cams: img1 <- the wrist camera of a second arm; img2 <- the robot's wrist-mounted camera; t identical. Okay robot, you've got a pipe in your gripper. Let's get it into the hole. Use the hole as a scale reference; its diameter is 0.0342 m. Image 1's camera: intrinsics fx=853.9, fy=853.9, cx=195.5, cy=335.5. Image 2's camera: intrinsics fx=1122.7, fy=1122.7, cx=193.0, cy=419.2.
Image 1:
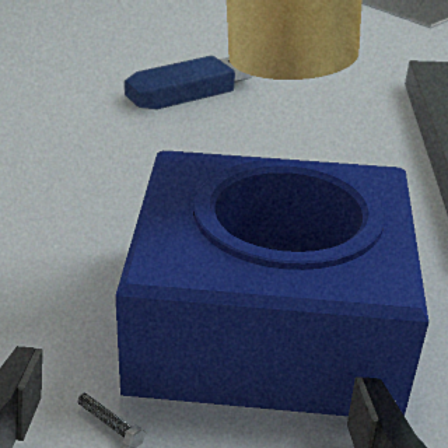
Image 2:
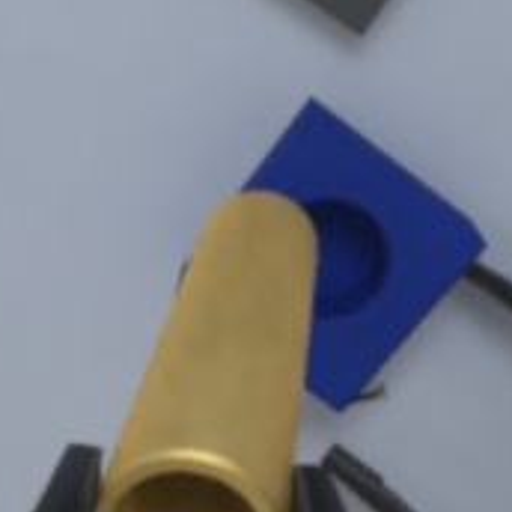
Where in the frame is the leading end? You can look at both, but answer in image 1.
(293, 53)
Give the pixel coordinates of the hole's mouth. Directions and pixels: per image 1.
(288, 205)
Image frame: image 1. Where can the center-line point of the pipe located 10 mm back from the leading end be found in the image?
(293, 9)
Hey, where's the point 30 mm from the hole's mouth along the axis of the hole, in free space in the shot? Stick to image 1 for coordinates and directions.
(302, 82)
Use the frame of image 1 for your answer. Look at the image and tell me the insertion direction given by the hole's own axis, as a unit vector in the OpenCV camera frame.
[-0.02, 0.76, 0.65]
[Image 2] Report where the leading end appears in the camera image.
(258, 249)
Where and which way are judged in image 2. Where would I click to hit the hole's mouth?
(326, 262)
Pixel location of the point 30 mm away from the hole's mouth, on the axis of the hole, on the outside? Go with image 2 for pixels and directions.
(331, 296)
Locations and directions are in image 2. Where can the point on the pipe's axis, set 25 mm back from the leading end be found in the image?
(249, 284)
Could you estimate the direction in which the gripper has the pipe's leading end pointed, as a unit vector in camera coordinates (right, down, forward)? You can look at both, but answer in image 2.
[0.13, -0.46, 0.88]
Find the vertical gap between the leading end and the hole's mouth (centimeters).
2.70
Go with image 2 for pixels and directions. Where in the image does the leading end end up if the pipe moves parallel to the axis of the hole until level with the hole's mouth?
(259, 222)
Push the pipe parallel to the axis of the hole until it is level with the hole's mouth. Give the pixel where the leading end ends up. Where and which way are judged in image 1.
(283, 158)
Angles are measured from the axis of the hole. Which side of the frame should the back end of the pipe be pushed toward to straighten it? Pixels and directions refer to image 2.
Right
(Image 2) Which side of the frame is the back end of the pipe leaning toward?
Left
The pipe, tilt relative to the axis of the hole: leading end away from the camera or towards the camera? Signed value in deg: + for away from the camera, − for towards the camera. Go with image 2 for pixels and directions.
-3
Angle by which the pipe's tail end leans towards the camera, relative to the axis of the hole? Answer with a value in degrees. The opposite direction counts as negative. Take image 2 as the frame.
-3
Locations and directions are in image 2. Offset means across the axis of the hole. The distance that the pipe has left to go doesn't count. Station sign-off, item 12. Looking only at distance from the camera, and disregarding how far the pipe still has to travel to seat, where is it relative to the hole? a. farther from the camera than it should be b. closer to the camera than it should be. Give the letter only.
b
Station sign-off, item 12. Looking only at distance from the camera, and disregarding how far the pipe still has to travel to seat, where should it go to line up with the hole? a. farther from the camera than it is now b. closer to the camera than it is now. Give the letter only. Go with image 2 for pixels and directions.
a
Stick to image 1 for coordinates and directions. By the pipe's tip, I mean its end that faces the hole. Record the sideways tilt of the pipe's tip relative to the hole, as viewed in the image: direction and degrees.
Right, 5°
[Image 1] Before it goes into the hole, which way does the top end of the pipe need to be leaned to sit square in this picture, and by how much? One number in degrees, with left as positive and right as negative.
-5°
